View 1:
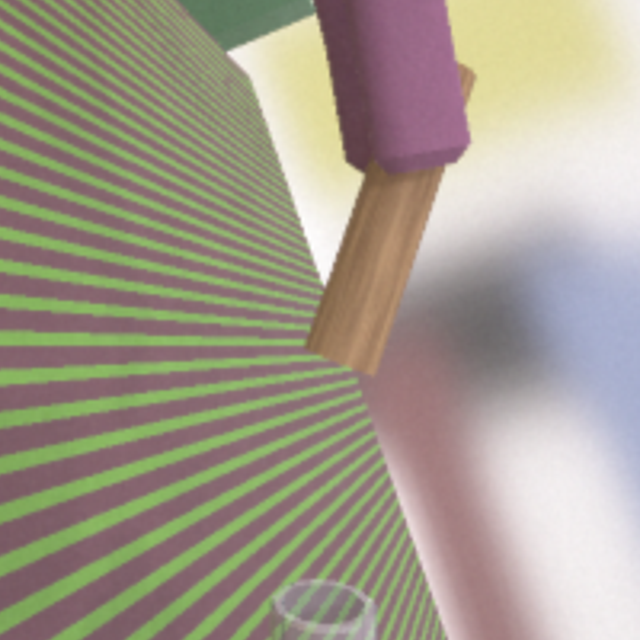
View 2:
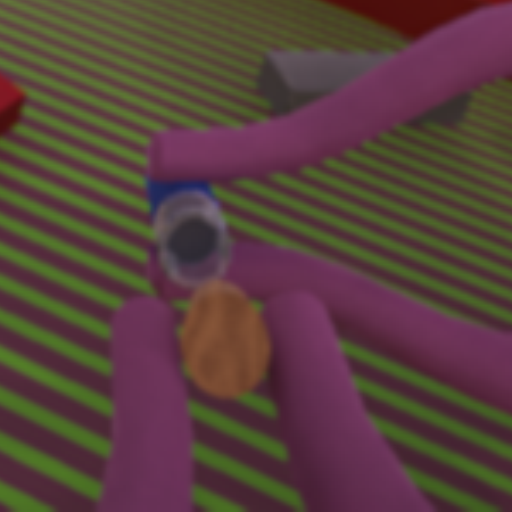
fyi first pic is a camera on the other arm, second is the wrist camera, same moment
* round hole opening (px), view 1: [323, 602]
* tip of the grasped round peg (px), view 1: [339, 362]
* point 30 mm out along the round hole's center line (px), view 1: [326, 354]
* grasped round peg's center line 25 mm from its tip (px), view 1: [403, 174]
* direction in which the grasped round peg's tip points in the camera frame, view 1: [-0.35, 0.92, -0.17]
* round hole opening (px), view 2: [194, 249]
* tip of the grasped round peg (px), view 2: [219, 318]
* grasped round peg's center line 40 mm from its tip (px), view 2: [224, 343]
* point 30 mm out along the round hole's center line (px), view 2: [217, 333]
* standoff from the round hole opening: 29 mm
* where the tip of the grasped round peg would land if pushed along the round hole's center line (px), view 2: [197, 240]
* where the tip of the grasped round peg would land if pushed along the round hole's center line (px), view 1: [336, 604]

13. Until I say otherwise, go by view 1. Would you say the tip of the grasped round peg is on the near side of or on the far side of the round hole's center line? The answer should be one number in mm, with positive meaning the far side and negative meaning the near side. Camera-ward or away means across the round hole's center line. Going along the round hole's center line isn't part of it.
0

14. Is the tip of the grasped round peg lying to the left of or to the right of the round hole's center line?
right

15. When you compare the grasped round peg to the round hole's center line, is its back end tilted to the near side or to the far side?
far side

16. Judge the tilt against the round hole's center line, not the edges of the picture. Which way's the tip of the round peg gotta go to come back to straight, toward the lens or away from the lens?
Away

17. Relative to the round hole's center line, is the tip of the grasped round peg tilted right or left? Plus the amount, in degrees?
left, 19 degrees

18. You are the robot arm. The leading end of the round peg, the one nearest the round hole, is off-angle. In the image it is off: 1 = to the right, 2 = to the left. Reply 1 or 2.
2

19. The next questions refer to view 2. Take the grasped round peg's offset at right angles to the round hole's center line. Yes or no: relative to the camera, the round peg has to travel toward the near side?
No

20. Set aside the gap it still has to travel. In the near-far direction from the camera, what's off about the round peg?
It's too near the camera.
